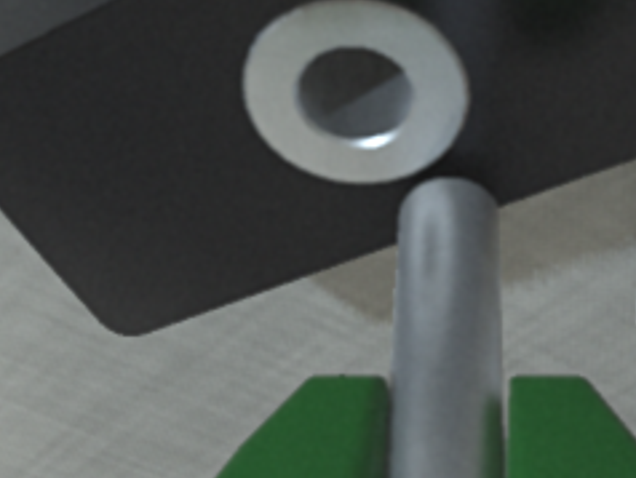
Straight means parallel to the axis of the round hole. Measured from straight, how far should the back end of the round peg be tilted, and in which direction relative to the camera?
3°, away from the camera
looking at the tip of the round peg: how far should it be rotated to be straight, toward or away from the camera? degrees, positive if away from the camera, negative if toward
-3°
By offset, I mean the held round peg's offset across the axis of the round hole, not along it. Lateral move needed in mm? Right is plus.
-11.3 mm
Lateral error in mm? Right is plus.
11.3 mm
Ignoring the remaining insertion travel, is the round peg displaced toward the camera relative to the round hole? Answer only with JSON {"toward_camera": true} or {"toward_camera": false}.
{"toward_camera": false}
